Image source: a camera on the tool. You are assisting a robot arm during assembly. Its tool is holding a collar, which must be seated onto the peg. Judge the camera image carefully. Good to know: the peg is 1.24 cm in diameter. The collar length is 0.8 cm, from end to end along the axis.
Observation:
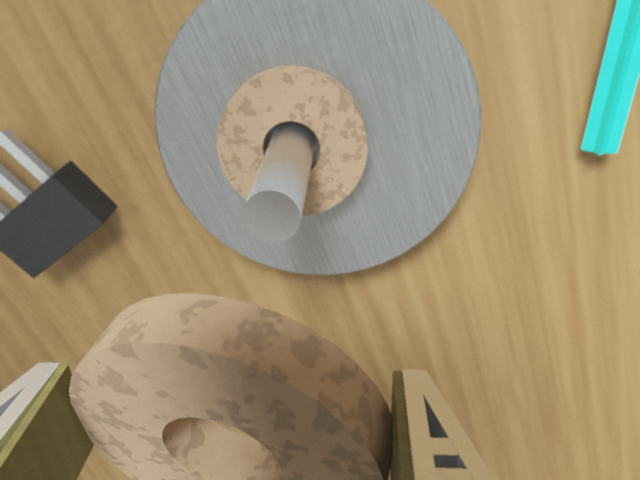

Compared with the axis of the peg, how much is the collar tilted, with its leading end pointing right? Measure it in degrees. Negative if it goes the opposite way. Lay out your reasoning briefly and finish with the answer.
Leading end at [244, 404]
10 mm back along its center line: [214, 472]
If it were straight, that would be at [229, 467]
The difference has a component of 13.1 px left
At about 8.2 px/mm, that's 13.1 / 8.2 = 1.6 mm
Its tail end leans asin(1.6 / 10) = 9° that way, so its leading end points right
=> 9

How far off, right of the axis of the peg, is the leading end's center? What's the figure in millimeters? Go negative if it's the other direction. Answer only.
3.6

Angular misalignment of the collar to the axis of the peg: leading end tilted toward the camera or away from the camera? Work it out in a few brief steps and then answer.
If it were straight, the collar would be seen about 48° from end-on
It's seen about 60° from end-on
Its tail end leans 60 - 48 = 12° away from the camera, so its leading end points toward the camera
=> toward

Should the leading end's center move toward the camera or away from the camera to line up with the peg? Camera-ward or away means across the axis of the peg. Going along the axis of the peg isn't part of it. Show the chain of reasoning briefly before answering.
Leading end at [244, 404], peg at [271, 217]
Gap along the axis ≈ 48.3 mm
Pushed straight on, it lands at [284, 232]
Its miss has a component of 11.3 px away from the camera
Scale that way ≈ 4.08 px/mm
Offset = 11.3 / 4.08 = 2.8 mm
=> toward
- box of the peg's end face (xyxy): [242, 190, 300, 242]
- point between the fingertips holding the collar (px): [234, 407]
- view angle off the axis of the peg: 29°
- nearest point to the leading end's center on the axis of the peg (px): [222, 384]
